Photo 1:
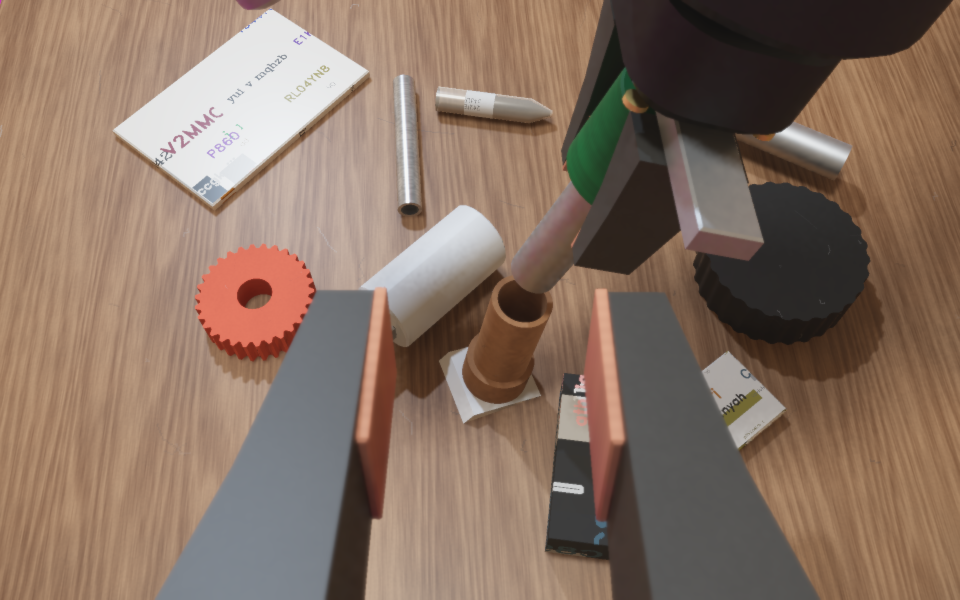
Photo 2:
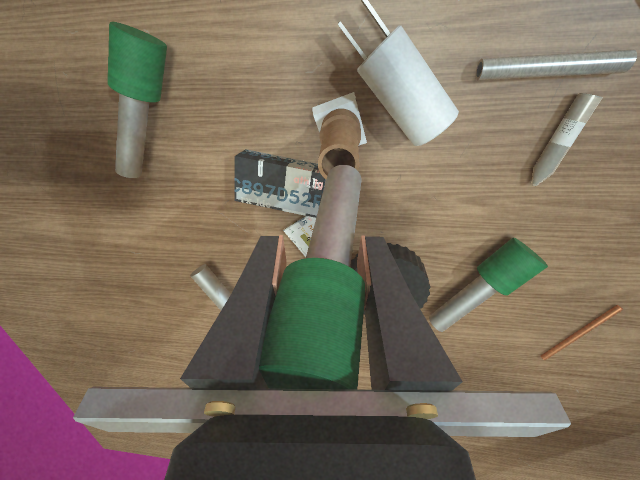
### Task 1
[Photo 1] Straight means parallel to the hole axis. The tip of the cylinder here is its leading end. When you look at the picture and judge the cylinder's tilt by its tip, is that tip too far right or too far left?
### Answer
The tip is too far left.

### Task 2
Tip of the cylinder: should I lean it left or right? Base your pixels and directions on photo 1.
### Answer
Right.

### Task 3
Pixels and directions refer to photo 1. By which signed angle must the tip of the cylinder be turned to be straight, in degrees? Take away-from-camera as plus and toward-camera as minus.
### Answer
-2°

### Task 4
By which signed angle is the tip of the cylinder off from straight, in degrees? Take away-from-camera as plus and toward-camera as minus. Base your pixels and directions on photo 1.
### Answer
+2°

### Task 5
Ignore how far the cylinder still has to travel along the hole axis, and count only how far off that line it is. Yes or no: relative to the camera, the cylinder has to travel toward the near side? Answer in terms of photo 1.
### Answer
Yes
